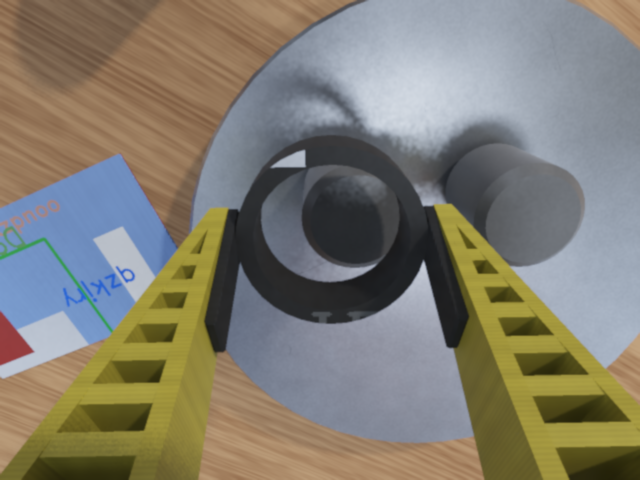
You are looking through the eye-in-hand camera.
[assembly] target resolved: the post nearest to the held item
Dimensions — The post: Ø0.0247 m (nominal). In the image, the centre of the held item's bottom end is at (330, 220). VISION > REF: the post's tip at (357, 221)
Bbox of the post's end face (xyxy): [310, 175, 404, 263]
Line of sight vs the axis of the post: 20.9 degrees
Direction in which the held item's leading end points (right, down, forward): [0.00, -0.38, 0.92]
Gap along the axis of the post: 4 mm
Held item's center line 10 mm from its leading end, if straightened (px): (332, 238)
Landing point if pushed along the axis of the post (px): (329, 213)
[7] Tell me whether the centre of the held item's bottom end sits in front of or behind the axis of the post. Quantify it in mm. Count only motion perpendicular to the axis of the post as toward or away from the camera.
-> In front, 3 mm
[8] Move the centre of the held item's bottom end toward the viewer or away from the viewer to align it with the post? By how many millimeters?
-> Away, 3 mm
